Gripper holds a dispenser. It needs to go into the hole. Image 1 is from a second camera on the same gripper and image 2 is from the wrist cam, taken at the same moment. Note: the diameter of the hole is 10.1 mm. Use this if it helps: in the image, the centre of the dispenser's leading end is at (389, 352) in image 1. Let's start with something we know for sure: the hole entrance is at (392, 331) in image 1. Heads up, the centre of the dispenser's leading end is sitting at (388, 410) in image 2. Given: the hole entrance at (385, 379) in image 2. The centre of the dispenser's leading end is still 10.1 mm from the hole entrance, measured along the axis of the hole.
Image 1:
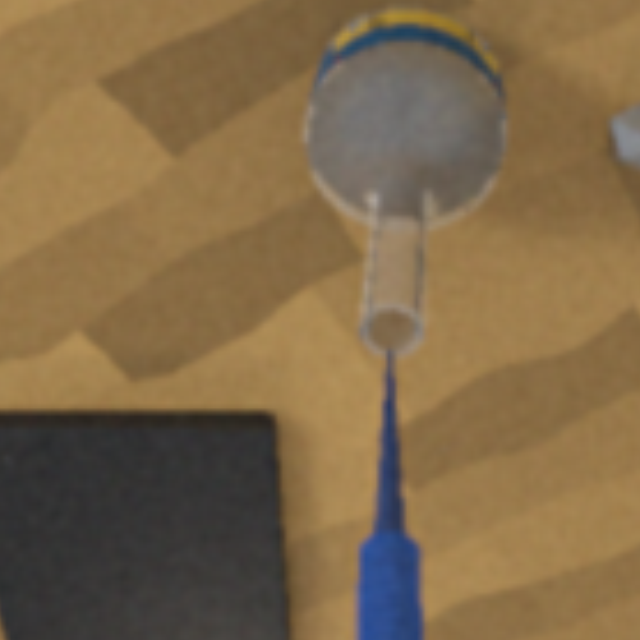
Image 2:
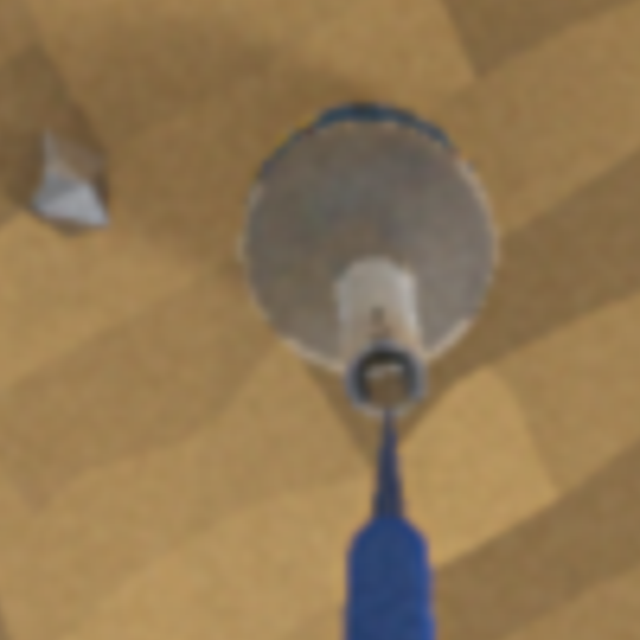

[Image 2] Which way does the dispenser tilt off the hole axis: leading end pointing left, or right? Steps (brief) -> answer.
Leading end at (388, 410)
50 mm back along its center line: (388, 539)
If it were straight, that would be at (404, 539)
The difference has a component of 16.1 px left
At about 8.41 px/mm, that's 16.1 / 8.41 = 1.9 mm
Its tail end leans asin(1.9 / 50) = 2° that way, so its leading end points right
Answer: Right

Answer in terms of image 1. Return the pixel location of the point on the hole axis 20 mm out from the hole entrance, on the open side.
(388, 390)

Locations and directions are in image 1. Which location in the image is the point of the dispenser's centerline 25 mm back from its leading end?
(389, 434)

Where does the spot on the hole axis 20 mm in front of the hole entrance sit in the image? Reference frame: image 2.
(390, 420)

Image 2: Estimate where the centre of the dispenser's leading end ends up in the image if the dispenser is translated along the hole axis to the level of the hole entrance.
(385, 390)

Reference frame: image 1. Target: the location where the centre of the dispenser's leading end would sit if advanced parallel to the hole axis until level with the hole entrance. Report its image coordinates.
(391, 323)
